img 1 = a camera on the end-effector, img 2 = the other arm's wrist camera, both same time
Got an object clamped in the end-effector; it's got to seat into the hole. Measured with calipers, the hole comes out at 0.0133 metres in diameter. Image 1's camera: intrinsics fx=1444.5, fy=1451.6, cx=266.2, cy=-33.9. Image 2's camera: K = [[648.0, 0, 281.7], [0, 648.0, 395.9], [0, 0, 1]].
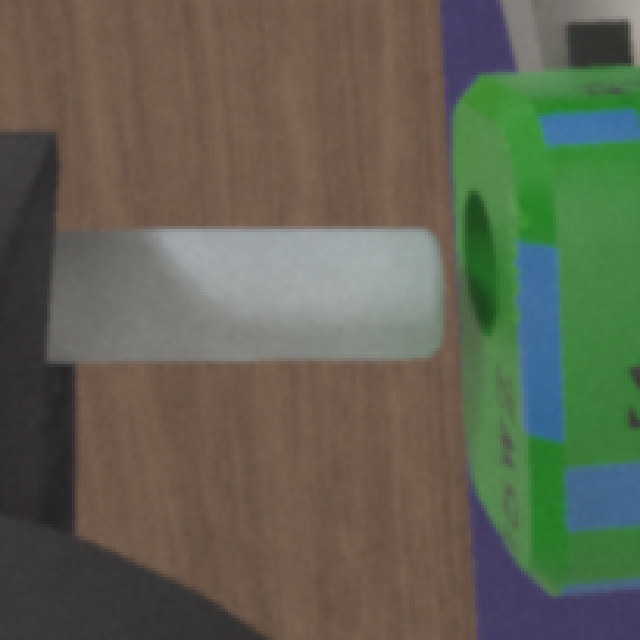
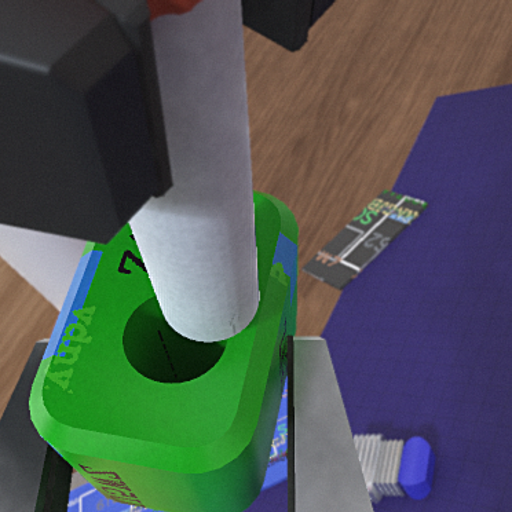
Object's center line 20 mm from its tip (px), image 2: (189, 198)
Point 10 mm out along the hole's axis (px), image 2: (160, 292)
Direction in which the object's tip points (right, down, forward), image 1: [1.00, 0.01, 0.07]
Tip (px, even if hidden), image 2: (210, 300)

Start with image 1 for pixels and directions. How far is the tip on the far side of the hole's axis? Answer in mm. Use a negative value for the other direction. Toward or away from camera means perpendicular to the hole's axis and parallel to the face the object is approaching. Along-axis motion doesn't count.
+5

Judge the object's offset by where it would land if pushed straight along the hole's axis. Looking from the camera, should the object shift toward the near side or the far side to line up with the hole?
Near side
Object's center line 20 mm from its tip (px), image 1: (223, 294)

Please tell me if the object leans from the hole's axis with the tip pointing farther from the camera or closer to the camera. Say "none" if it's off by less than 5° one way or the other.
none

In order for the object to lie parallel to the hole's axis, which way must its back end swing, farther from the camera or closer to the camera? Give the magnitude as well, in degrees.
0°
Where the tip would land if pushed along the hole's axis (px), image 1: (471, 289)

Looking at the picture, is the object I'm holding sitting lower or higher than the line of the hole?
lower

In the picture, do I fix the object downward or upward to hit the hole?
Fix it upward in the picture.

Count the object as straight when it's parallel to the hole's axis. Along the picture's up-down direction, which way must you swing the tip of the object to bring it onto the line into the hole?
Upward
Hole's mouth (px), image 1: (480, 262)
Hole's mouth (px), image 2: (175, 335)
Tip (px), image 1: (433, 292)
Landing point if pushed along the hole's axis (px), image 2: (214, 315)
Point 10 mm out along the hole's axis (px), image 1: (372, 271)

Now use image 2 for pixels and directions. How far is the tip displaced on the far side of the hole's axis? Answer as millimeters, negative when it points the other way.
+1

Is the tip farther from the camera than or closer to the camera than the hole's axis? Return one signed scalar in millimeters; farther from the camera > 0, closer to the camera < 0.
+1
